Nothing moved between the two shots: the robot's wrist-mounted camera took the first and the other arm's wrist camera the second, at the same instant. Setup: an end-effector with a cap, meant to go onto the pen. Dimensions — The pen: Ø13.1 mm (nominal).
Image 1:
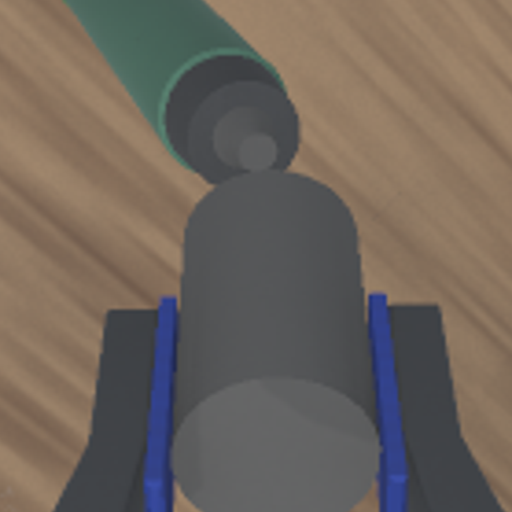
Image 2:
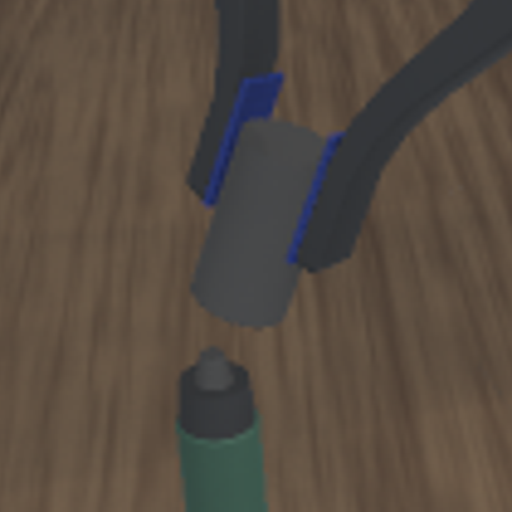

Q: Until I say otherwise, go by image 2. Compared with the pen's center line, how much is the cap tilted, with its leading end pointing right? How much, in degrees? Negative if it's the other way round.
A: -20

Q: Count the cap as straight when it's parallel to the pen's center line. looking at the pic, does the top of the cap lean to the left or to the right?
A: right
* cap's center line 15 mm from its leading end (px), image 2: (264, 222)
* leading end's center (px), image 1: (270, 241)
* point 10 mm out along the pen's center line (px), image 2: (207, 300)
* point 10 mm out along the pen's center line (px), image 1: (286, 187)
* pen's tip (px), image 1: (257, 153)
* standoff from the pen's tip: 7.4 mm
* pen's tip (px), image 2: (211, 353)
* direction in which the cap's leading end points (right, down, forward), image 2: [-0.36, 0.88, 0.31]
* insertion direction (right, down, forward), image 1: [-0.29, -0.30, 0.91]
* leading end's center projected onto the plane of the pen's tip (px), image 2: (241, 338)
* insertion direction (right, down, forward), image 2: [-0.03, 0.92, 0.39]
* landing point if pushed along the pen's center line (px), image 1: (250, 214)

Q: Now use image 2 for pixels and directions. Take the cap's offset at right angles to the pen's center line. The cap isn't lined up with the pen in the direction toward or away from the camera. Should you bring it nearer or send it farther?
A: Nearer
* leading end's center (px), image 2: (238, 300)

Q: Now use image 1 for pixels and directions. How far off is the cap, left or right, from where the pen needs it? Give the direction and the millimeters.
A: 0.8 mm left
